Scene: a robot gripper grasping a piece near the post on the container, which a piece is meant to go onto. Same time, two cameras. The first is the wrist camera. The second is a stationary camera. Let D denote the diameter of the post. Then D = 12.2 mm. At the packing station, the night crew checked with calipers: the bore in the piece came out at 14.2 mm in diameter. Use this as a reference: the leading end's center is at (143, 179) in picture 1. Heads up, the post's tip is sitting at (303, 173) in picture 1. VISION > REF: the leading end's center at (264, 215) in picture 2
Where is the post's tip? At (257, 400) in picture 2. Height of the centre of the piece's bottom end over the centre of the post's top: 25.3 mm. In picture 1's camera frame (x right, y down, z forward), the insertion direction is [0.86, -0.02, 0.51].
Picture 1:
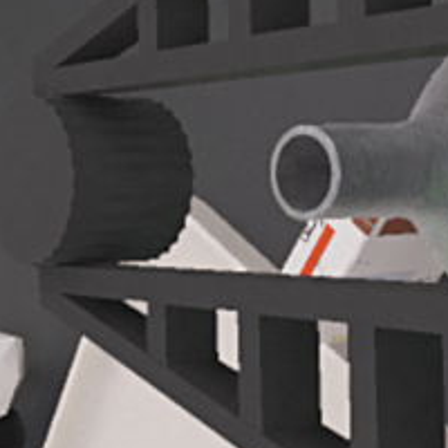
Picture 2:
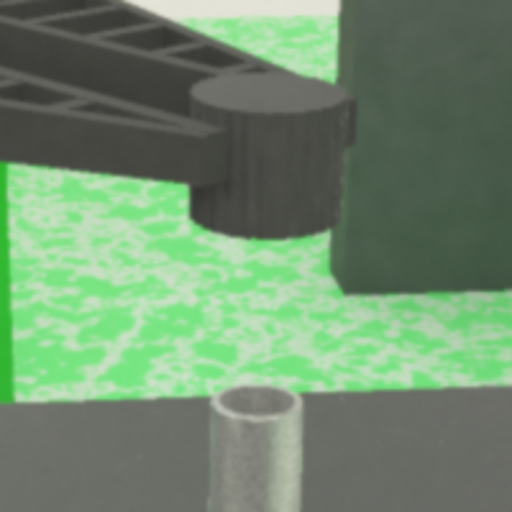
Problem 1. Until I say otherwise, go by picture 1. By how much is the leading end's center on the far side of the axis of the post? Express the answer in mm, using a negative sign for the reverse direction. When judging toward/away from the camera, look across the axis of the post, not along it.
0
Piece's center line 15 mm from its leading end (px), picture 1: (34, 180)
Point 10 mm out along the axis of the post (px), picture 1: (243, 174)
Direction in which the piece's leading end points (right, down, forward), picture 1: [0.88, 0.00, 0.48]
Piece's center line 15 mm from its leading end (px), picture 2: (268, 98)
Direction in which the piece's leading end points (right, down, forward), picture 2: [0.00, 0.91, 0.40]
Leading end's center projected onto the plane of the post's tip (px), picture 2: (259, 400)
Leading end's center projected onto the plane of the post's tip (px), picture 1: (301, 175)
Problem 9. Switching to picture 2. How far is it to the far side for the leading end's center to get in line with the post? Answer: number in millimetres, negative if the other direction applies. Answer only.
0
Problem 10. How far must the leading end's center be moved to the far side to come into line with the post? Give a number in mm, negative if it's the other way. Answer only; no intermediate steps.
0
